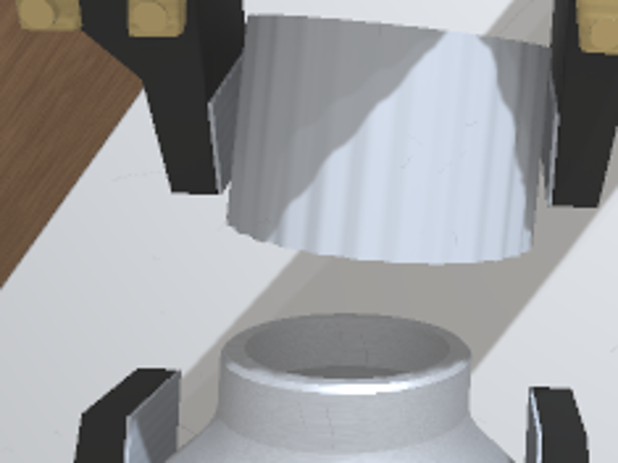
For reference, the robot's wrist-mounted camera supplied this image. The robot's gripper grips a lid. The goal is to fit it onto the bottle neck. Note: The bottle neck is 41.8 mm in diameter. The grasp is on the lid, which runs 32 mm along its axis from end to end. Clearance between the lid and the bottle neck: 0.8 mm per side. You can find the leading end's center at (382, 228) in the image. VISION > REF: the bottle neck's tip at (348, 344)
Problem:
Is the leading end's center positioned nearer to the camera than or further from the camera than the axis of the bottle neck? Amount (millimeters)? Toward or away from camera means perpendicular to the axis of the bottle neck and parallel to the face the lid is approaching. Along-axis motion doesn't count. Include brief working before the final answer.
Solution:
Leading end at (382, 228), bottle neck at (348, 344)
Gap along the axis ≈ 20.9 mm
Pushed straight on, it lands at (375, 356)
Its miss has a component of 11.8 px nearer to the camera
Scale that way ≈ 1.85 px/mm
Offset = 11.8 / 1.85 = 6.4 mm
Answer: 6.4 mm nearer

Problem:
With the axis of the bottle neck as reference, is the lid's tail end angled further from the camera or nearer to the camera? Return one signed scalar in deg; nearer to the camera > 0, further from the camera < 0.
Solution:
1
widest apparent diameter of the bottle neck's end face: 239 px
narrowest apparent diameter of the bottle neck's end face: 72 px
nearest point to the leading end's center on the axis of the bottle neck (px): (355, 221)
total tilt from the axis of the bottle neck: 3°
